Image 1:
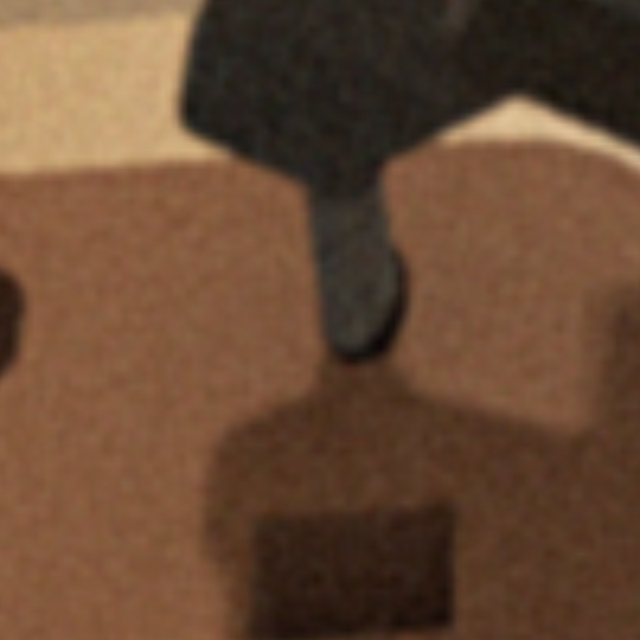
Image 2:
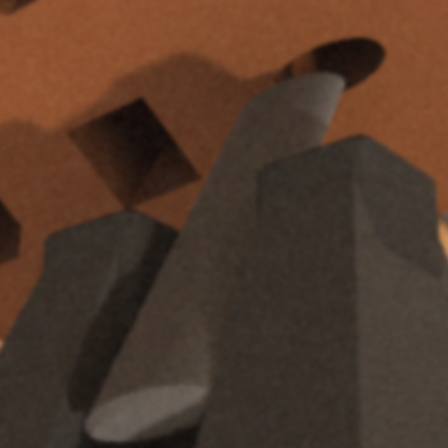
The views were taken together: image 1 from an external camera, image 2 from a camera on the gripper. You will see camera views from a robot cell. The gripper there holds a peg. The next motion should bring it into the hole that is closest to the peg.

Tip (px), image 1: (359, 303)
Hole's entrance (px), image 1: (364, 298)
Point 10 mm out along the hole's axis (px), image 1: (341, 135)
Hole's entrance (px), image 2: (327, 70)
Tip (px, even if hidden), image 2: (292, 96)
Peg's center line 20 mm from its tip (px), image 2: (227, 241)
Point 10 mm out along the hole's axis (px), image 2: (293, 139)
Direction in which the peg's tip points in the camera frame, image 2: [0.27, -0.54, 0.80]
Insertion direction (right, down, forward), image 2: [0.32, -0.56, 0.76]
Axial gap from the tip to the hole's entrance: 1.9 mm
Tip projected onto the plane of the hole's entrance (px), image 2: (299, 83)
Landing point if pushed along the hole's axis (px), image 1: (364, 333)
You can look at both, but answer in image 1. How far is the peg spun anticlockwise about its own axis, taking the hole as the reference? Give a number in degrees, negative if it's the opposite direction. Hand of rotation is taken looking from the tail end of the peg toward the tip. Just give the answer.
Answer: -3
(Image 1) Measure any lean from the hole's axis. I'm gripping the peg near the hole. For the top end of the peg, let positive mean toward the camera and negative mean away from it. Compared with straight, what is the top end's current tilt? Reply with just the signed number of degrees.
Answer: -3
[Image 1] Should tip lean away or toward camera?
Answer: away
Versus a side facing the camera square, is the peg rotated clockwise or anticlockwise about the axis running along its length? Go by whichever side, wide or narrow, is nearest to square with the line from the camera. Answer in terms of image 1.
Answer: Clockwise
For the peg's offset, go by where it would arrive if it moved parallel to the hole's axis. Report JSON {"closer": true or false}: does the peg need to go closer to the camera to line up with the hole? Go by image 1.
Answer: {"closer": false}
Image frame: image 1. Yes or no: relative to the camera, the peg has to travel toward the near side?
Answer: No
